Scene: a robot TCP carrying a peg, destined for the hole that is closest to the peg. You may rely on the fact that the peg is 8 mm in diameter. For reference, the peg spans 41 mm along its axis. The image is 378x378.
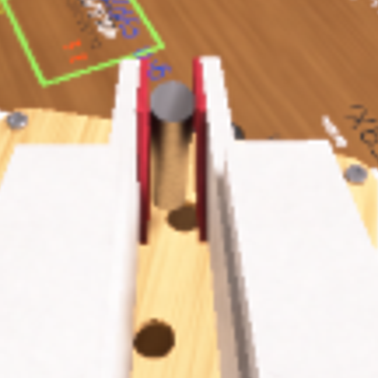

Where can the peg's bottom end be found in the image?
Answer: (168, 192)

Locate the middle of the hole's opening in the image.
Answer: (184, 215)

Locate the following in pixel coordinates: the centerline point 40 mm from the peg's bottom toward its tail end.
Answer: (172, 104)

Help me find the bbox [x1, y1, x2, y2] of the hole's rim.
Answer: [164, 200, 203, 232]

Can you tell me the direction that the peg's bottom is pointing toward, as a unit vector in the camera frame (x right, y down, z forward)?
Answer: [-0.02, 0.58, 0.82]

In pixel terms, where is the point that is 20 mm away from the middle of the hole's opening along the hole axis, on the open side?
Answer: (184, 155)

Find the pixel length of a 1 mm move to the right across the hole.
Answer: 4.6

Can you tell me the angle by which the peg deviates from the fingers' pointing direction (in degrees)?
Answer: 47.8°

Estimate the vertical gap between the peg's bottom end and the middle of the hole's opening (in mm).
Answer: 10.2 mm

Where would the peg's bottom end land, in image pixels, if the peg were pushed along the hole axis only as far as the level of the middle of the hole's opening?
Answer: (168, 222)

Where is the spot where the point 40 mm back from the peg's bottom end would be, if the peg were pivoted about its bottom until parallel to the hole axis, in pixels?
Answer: (165, 54)

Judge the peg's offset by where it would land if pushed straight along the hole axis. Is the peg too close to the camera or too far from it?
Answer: Too close

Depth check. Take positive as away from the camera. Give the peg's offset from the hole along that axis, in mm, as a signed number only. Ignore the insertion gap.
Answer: -1.7

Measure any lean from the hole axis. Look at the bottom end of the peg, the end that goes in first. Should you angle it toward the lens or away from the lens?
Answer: toward

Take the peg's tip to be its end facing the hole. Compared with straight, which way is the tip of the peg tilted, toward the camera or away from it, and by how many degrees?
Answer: Away from the camera, 15.9°

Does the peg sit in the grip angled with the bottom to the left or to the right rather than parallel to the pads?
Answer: left
